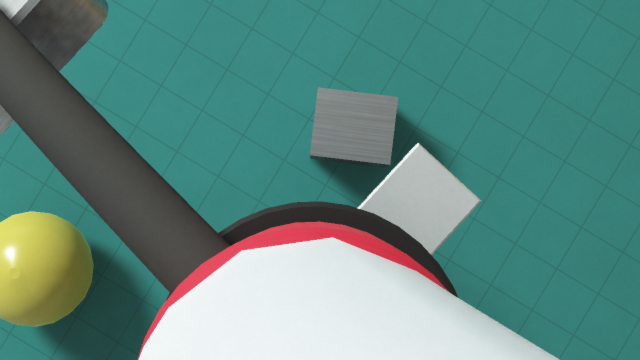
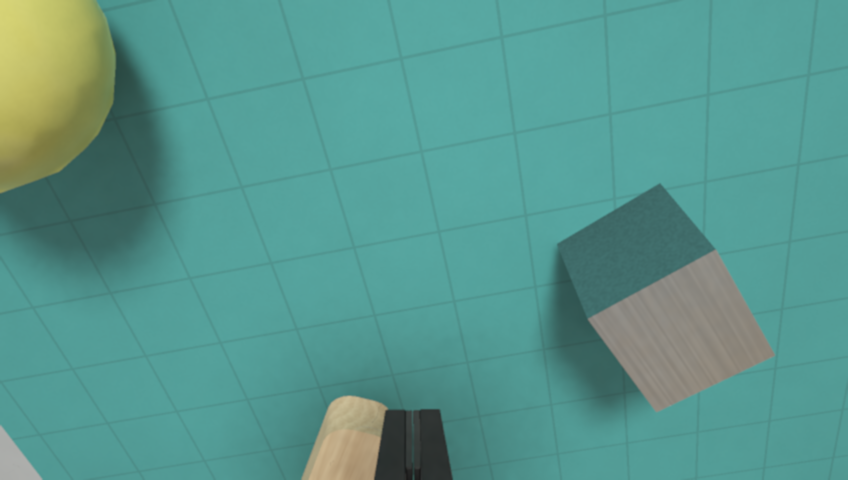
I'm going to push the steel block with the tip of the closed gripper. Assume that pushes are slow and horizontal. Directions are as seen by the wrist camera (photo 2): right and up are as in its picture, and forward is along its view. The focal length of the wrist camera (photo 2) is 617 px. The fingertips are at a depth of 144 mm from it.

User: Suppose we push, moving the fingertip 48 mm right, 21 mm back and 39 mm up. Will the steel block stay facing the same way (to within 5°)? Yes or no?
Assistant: No
